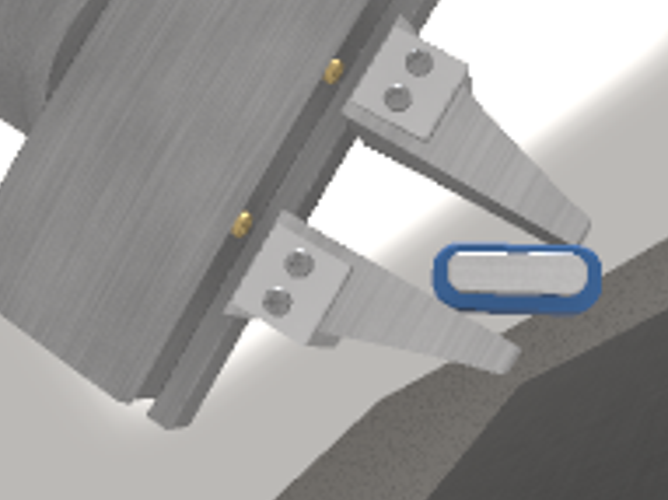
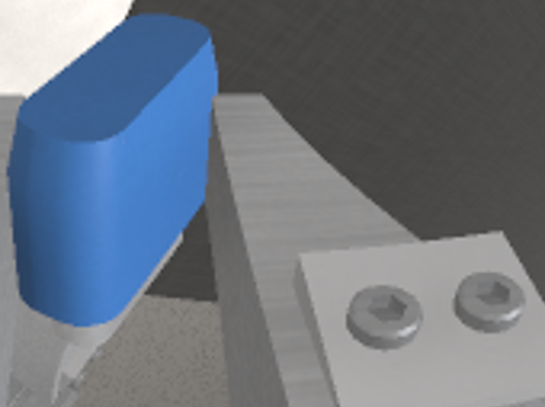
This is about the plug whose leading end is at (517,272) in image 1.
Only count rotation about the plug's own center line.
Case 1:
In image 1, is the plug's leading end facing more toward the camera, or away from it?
Toward
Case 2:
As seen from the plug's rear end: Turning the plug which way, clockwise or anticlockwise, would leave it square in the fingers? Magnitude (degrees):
Anticlockwise, 28 degrees
